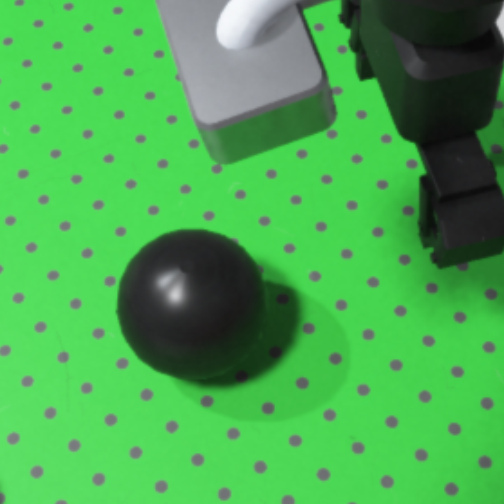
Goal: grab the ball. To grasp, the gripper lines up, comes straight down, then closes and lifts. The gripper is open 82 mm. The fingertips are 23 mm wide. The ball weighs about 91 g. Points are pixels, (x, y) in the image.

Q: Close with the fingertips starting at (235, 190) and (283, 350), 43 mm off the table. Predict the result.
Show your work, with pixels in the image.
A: Way in: clear.
The fingers overlap it by 16 mm from their tips.
They meet a corner or a slope.
That's too steep for friction to hold.
Answer: It slips out as the fingers close.
